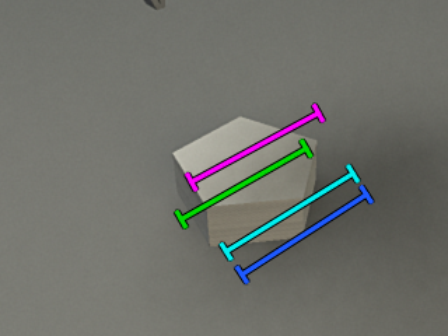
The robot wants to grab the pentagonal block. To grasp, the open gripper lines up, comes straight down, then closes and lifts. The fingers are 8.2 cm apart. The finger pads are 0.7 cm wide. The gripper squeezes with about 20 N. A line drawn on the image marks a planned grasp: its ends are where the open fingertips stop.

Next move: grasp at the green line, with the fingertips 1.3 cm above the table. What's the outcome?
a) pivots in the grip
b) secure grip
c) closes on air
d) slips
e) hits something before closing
b
